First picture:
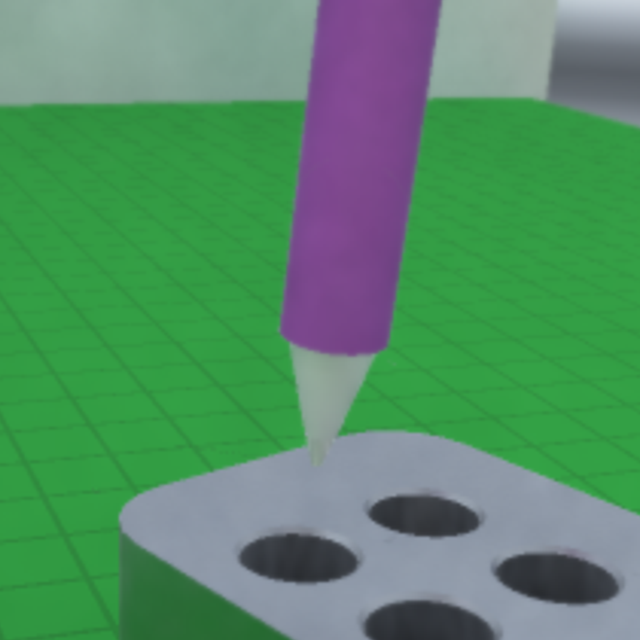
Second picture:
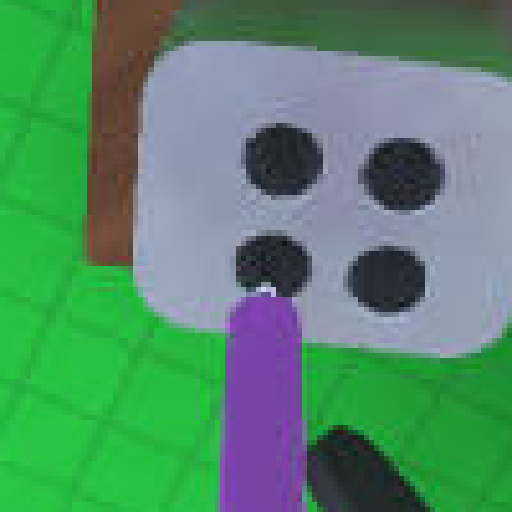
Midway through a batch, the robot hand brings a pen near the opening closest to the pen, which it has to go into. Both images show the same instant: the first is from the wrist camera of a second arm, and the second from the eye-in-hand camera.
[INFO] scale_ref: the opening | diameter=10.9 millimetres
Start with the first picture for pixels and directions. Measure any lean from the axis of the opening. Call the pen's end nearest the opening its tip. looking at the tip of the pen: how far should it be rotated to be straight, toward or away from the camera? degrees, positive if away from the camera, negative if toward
-2°
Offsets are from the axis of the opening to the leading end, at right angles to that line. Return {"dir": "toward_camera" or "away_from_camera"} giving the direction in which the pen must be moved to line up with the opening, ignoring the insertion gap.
{"dir": "toward_camera"}
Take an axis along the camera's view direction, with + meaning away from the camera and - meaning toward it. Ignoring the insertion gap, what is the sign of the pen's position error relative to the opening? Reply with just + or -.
+
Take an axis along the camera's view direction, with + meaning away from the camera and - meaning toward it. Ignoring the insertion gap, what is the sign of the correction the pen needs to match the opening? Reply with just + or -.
-
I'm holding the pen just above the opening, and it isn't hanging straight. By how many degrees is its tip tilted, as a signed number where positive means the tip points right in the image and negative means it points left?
-4°
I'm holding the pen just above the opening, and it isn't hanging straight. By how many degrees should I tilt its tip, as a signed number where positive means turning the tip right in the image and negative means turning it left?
4°
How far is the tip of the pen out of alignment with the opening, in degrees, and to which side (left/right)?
4 degrees, left
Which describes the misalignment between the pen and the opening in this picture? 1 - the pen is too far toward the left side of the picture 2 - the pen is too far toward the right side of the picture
2
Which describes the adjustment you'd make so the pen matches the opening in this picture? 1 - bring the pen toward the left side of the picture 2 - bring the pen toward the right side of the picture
1
